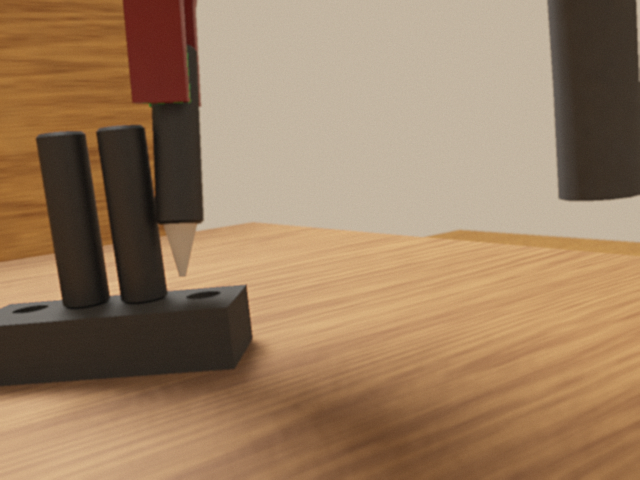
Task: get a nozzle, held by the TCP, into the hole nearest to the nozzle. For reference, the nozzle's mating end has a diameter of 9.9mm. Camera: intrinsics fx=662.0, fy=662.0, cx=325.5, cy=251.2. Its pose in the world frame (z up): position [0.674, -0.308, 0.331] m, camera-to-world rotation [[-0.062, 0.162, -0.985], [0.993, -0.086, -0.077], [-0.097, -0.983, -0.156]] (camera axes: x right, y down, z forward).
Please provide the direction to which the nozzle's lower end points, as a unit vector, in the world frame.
[0.15, -0.05, -0.99]
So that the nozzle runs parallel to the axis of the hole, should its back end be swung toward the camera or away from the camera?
Toward
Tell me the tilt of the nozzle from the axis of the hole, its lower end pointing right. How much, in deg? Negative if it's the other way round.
-5
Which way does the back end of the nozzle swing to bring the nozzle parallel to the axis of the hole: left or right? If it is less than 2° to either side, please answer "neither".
Left
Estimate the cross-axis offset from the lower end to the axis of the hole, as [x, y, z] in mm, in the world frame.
[-3.1, 4.6, 0.0]
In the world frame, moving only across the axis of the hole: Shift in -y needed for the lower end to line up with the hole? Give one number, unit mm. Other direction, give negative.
-5
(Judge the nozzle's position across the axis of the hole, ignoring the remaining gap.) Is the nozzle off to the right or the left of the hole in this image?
The left
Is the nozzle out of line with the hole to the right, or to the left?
left
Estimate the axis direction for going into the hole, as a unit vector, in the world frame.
[0.00, 0.00, -1.00]
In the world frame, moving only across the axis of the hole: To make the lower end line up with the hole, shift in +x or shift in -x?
-x
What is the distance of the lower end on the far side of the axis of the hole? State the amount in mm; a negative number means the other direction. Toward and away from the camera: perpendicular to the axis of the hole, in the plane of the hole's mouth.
-2
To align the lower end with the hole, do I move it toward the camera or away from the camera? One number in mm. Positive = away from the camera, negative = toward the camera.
2
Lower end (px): (182, 276)
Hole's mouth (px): (203, 294)
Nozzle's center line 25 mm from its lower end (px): (179, 192)
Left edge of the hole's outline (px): (185, 297)
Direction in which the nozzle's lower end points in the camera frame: [0.04, 1.00, 0.01]
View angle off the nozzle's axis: 88°
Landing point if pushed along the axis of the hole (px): (185, 298)
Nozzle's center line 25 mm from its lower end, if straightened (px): (171, 192)
